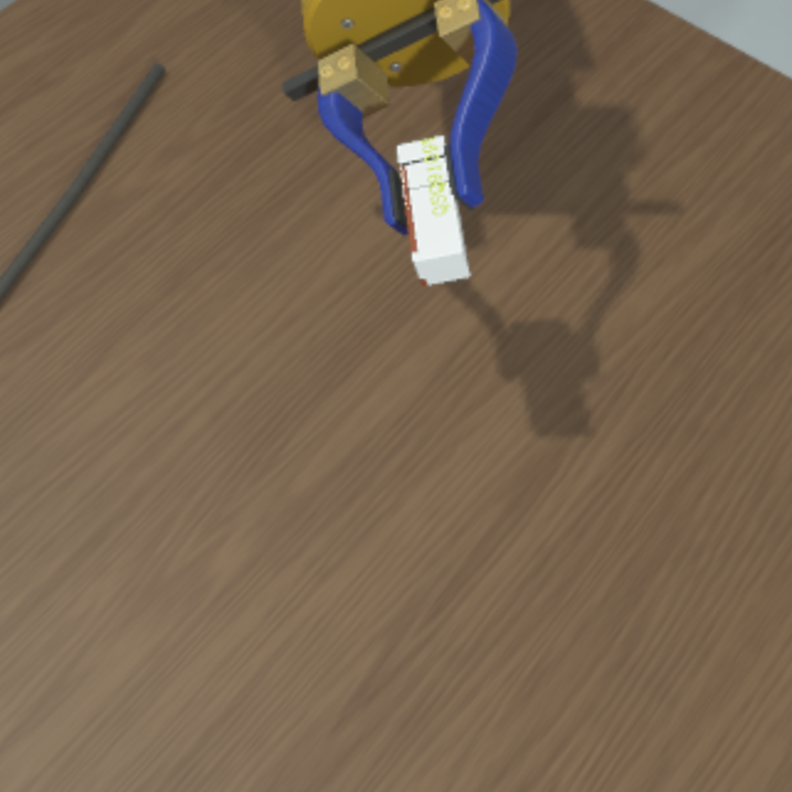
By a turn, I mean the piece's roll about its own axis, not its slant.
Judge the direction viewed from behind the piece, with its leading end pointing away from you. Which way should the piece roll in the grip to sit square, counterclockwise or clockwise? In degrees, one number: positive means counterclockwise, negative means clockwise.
-21.1
